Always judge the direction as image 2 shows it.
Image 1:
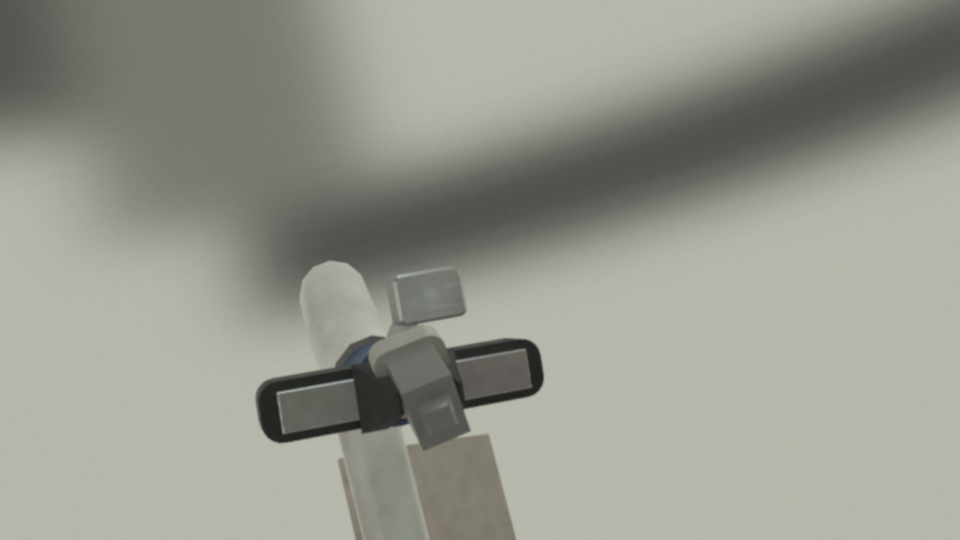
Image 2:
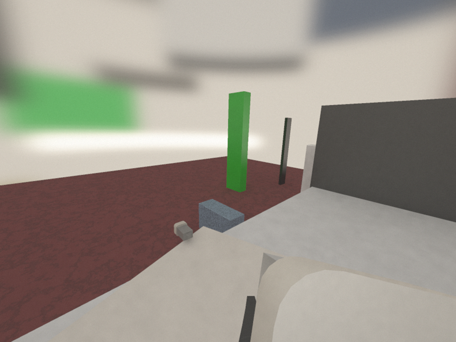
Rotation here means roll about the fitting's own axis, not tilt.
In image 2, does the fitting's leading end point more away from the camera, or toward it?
away

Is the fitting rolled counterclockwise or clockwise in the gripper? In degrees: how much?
clockwise, 14 deg
